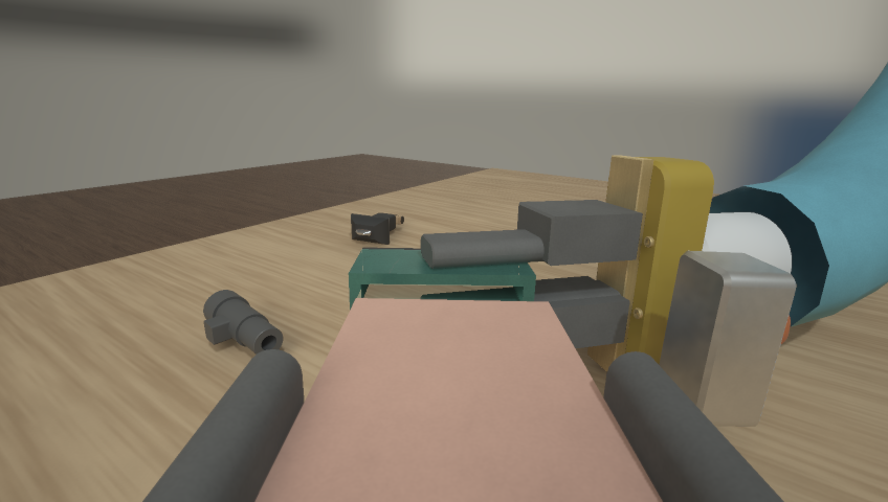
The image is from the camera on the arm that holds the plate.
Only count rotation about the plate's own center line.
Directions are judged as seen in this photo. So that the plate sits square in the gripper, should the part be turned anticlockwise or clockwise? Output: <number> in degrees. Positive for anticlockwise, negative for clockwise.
0
